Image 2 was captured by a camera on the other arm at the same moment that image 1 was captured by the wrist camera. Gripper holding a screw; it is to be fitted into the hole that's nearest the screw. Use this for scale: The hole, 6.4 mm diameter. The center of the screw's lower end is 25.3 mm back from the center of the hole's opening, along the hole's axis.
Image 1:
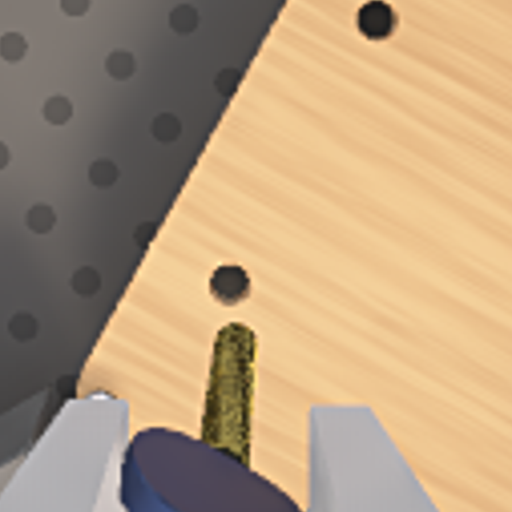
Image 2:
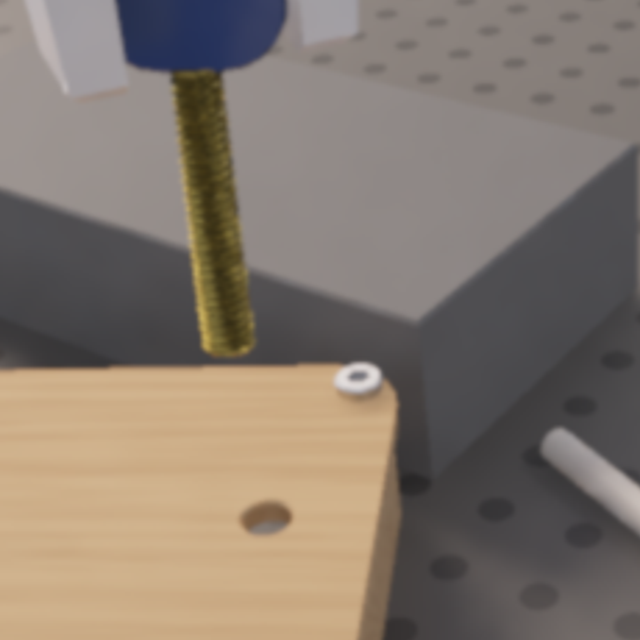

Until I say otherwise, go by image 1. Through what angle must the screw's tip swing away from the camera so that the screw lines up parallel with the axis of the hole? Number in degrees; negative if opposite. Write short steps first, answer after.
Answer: Tip at (236,342)
30 mm back along its center line: (223,451)
If it were straight, that would be at (238,431)
The difference has a component of 20.2 px away from the camera
At about 9.1 px/mm, that's 20.2 / 9.1 = 2.2 mm
Its rear end leans asin(2.2 / 30) = 4° that way, so its tip points towards the camera
So: +4

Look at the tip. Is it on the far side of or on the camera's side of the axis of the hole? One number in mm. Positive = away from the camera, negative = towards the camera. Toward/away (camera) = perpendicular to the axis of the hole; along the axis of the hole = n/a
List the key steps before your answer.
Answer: Image 1: tip at (236,342), hole at (229,283)
Image 2: tip at (229,345), hole at (267,517)
Let g be the gap along the axis, d the offset away from image 1's camera, and s the offset to the right in image 1
s ≈ 0.8 mm
In image 1 it looks 7.8 mm out along the axis: 0.26 g + 0.97 d - 0.01 s = 7.8
In image 2 it looks 20.4 mm out along the axis: 0.78 g + 0.6 d - 0.16 s = 20.4
Solving: g = 25.4 mm, d = 1.3 mm
So: +1.3

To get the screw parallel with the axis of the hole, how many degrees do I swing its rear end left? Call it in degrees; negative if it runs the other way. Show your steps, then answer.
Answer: Tip at (236,342)
30 mm back along its center line: (223,451)
If it were straight, that would be at (238,431)
The difference has a component of 15.2 px left
At about 9.14 px/mm, that's 15.2 / 9.14 = 1.7 mm
Its rear end leans asin(1.7 / 30) = 3° that way, so its tip points right
So: -3
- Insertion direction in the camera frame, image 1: [0.01, -0.01, 1.00]
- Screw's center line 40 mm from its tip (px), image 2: (188,13)
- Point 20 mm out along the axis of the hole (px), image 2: (245,385)
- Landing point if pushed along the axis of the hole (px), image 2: (257,513)
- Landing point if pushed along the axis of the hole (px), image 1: (234,291)

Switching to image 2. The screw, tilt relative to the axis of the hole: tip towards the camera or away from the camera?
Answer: Towards

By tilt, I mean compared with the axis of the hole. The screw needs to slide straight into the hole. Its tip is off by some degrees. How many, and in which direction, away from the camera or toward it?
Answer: 5 degrees, toward the camera.
